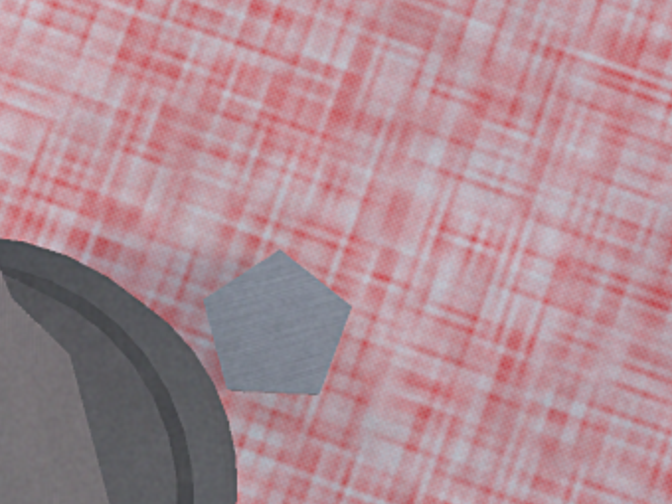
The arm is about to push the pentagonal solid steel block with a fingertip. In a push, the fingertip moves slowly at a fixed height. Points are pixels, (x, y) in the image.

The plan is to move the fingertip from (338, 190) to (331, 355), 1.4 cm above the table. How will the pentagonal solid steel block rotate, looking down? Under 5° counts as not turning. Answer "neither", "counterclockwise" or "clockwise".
clockwise
